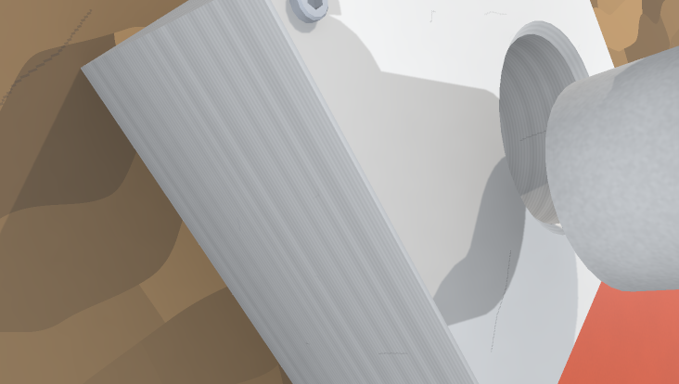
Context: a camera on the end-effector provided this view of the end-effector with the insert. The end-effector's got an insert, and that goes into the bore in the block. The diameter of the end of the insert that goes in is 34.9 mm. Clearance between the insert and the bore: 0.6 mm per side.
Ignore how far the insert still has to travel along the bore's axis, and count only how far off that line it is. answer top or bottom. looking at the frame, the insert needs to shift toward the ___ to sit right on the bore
top
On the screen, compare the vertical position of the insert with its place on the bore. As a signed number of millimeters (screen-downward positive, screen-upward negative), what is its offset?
+10.6 mm
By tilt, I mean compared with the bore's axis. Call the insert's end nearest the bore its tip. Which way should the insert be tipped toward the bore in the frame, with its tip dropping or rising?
rising
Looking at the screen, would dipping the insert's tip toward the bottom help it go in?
No
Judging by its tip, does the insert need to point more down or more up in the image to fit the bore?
up
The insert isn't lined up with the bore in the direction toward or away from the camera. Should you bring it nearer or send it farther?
Farther
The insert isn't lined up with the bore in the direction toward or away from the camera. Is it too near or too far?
Too near
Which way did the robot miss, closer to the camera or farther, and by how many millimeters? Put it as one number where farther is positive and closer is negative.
-9.4 mm
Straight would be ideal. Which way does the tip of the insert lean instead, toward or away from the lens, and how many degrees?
Away from the lens, 7°
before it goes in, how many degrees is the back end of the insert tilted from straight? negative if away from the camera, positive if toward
+7°
